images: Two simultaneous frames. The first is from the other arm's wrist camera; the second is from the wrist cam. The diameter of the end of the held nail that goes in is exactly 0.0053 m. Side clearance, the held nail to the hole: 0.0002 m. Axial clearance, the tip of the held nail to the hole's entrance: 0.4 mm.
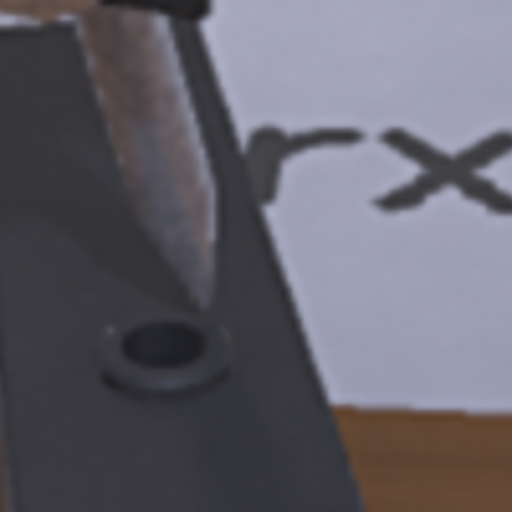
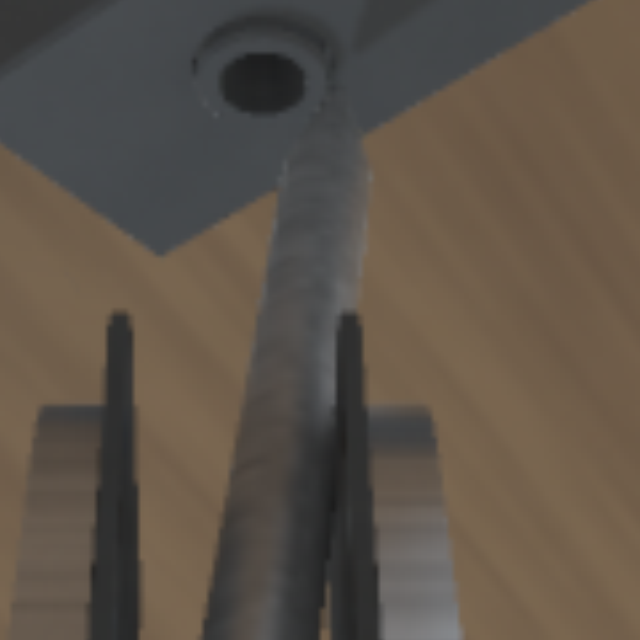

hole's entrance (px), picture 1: (164, 344)
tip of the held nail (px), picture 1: (205, 305)
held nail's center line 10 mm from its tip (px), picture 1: (166, 176)
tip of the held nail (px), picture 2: (339, 88)
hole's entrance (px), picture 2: (263, 83)
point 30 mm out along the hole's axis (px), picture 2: (269, 548)
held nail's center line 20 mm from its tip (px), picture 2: (305, 325)
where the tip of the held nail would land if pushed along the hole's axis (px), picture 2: (339, 83)
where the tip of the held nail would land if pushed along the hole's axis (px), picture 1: (205, 310)
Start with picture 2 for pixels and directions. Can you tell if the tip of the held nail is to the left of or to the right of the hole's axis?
right
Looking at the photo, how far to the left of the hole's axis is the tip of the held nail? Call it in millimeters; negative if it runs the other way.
-4.8
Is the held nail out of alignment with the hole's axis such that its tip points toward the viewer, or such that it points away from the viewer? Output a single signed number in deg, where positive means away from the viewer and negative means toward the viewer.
11
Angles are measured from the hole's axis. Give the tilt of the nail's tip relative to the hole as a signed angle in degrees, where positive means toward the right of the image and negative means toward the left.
+7°
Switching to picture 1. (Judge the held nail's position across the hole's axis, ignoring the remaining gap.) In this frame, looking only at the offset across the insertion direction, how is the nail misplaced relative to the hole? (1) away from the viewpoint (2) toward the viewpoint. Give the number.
1
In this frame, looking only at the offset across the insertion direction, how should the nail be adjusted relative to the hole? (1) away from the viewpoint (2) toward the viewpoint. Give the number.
2
